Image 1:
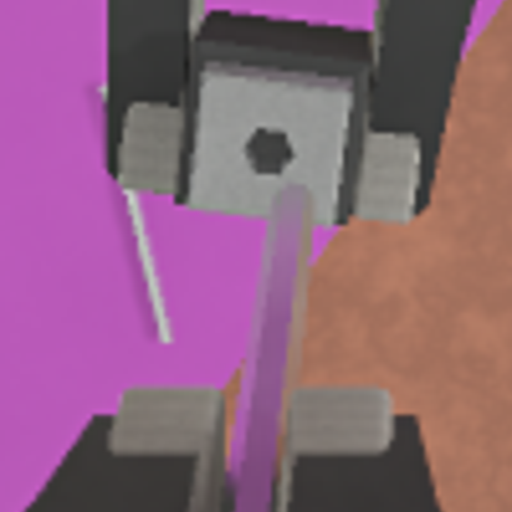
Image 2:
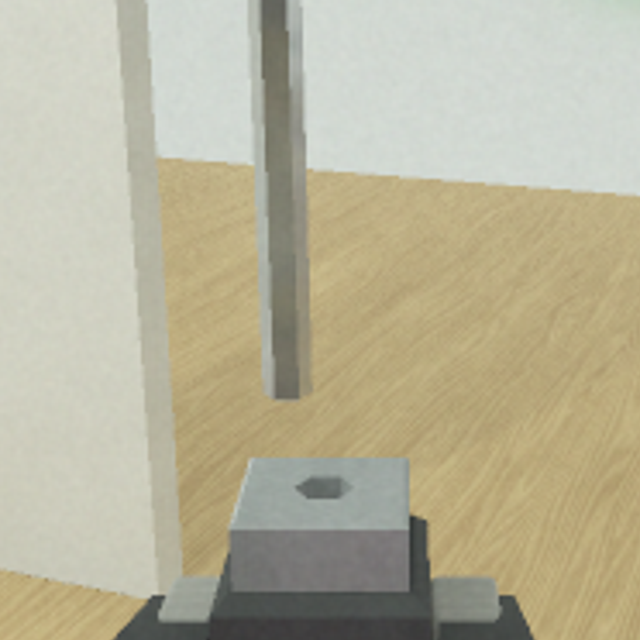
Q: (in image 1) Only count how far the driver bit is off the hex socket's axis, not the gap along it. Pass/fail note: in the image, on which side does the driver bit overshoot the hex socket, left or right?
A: Right

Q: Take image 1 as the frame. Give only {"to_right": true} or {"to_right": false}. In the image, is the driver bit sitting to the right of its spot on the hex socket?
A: {"to_right": true}

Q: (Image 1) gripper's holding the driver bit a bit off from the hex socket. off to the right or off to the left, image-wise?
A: to the right

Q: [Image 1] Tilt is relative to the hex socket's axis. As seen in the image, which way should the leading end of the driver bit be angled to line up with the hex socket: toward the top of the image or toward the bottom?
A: bottom

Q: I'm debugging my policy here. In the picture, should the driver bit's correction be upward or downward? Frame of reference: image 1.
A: Upward
